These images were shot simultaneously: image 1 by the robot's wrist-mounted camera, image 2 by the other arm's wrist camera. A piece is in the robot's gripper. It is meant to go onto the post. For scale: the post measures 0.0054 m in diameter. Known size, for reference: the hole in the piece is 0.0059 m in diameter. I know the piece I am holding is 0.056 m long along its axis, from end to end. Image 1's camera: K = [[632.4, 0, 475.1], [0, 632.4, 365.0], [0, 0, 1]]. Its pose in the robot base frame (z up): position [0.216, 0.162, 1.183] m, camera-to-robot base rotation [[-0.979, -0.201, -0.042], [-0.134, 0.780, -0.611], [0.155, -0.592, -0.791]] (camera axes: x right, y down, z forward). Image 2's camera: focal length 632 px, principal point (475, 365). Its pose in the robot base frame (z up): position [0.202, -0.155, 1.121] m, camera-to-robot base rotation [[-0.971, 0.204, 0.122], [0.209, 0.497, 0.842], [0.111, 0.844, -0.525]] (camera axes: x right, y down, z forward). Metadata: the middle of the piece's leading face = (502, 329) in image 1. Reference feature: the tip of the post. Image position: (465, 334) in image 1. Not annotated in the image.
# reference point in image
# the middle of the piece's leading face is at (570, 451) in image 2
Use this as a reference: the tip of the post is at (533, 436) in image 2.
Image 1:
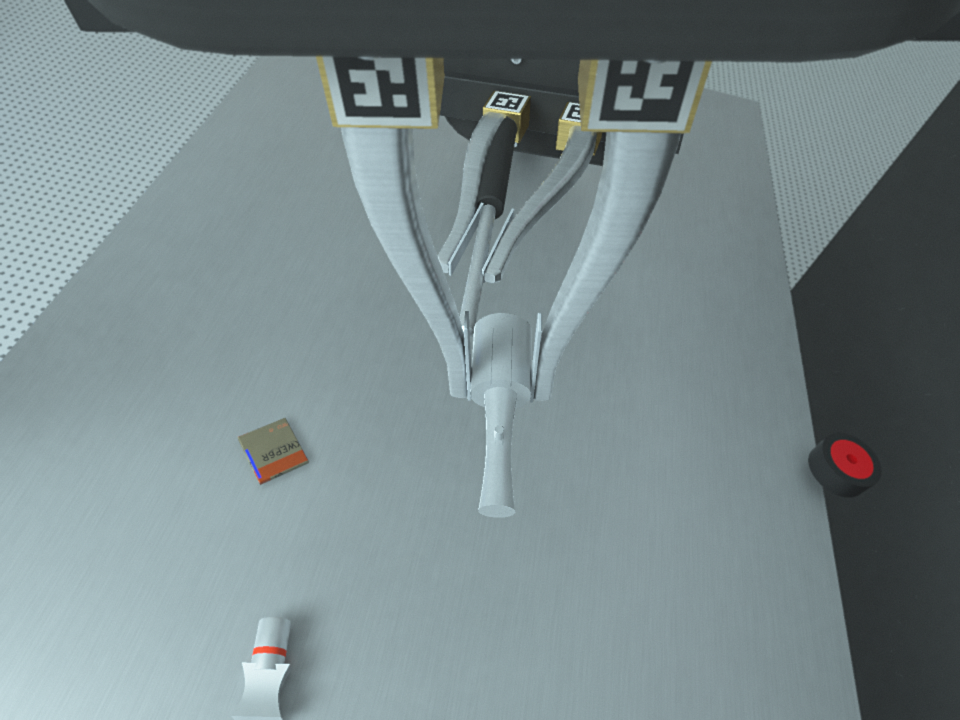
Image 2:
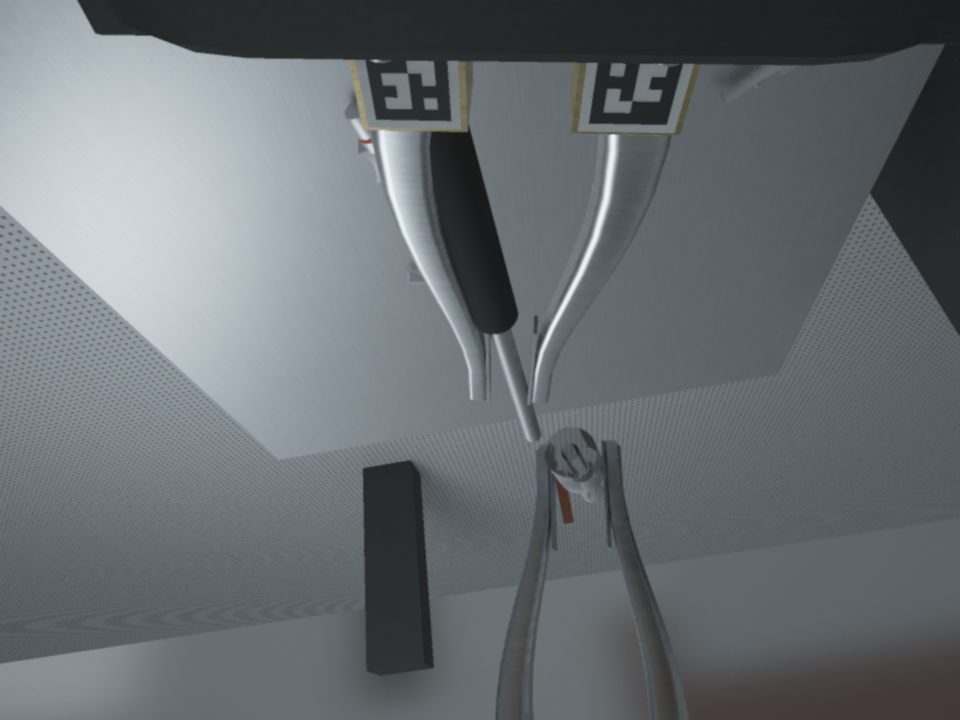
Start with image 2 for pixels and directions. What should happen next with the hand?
Swing the piece's rear end 6° left and 7° closer to the camera, pivoting on its leading end. Shift the piece 10 mm left and 8 mm farther from the camera. Then guide it straight on.

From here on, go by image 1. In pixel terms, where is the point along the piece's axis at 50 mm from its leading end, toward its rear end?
(497, 488)

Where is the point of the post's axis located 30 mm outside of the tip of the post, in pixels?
(450, 412)

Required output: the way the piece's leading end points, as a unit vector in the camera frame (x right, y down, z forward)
[0.05, -0.84, 0.53]

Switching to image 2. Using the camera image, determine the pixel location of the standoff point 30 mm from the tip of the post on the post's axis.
(545, 472)

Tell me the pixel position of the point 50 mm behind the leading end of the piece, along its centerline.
(591, 487)

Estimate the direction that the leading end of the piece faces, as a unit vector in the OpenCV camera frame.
[-0.29, -0.40, -0.87]

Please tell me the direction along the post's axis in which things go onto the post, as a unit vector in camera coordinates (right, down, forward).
[-0.21, -0.54, -0.82]

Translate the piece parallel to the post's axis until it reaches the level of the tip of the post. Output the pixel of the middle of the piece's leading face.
(569, 449)

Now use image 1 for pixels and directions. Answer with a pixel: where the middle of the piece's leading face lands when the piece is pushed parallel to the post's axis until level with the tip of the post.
(503, 326)
